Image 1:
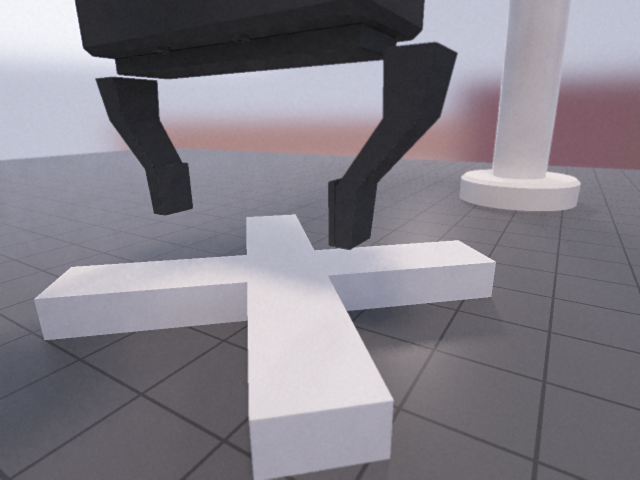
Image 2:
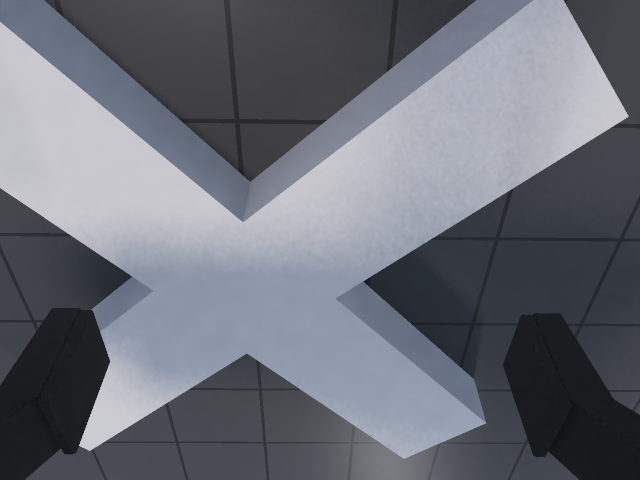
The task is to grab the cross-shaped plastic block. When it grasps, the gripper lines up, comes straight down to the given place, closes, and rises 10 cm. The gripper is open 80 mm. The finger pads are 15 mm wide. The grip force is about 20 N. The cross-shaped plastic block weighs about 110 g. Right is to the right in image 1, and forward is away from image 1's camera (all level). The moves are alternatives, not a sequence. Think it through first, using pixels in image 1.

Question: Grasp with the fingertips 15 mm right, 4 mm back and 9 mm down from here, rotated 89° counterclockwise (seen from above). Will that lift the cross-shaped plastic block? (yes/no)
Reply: Open fingertips: (204, 284) and (339, 224)
Their height above the table: 21 mm
Way in: clear.
Between the pads: nothing. They close 6 mm short of it.
Answer: no

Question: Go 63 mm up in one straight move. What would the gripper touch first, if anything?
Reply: Path of the gripper's tip: (248, 224) to (237, 44)
Height above the table: 30 mm to 92 mm
Nothing is in the way.
Answer: Nothing

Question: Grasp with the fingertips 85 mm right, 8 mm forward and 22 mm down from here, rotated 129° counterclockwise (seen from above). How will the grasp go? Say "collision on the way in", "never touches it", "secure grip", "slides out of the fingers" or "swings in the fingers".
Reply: Open fingertips: (421, 239) and (514, 313)
Their height above the table: 8 mm
Way in: clear.
The fingers overlap it by 7 mm from their tips.
Width at the pads: 28 mm
Once gripped, the pads press on it head-on.
Weight: about 110 g
Center of mass: (285, 282), 73 mm horizontally from the middle of where it's gripped
The pads can hold that.
Answer: secure grip
